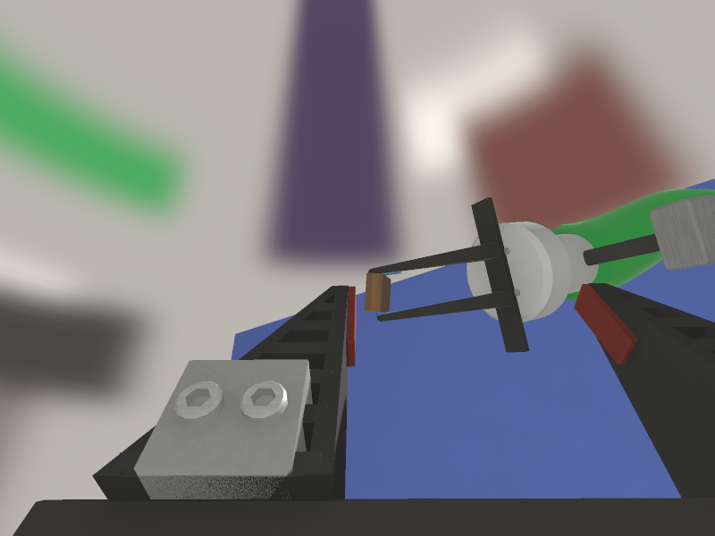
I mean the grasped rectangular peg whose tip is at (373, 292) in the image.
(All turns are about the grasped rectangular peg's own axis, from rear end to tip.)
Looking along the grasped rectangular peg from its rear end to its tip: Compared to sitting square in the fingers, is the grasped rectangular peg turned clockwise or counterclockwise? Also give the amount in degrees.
Counterclockwise, 15°
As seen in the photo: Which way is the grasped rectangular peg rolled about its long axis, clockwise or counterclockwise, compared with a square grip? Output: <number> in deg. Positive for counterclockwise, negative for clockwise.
-15
